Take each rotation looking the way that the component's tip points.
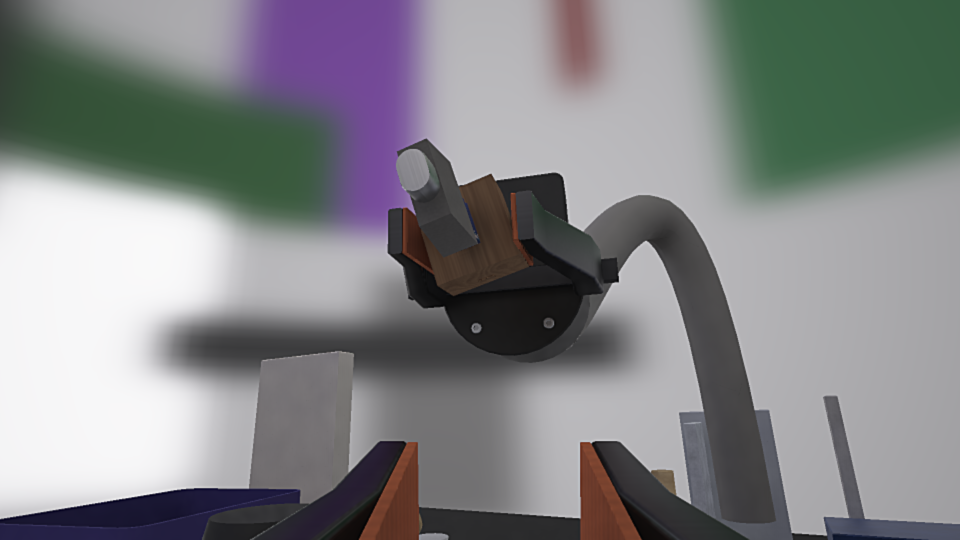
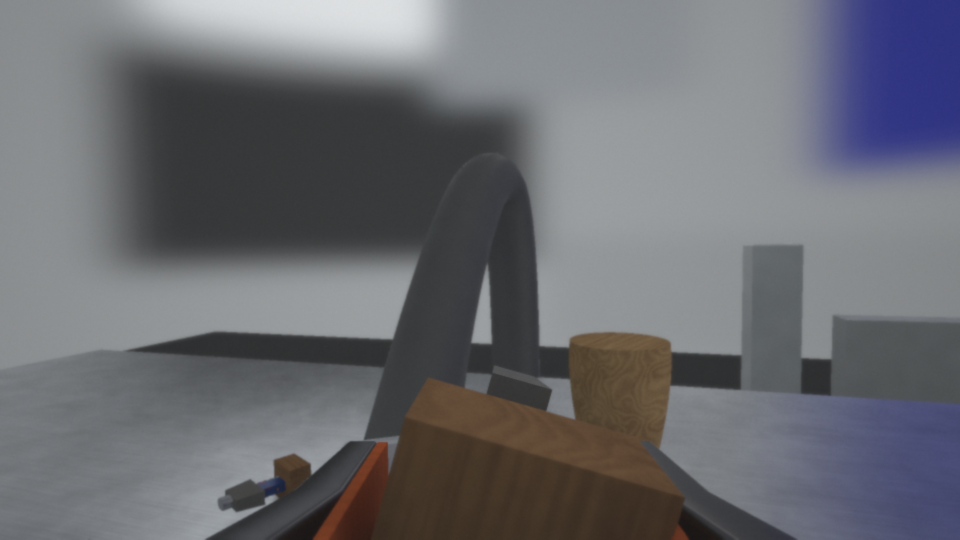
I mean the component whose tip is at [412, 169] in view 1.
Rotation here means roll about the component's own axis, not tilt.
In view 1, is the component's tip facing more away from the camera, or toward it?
toward

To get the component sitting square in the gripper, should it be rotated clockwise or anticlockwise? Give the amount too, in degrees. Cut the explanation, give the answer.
anticlockwise, 16°

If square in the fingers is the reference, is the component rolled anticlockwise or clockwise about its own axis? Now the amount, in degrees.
clockwise, 16°
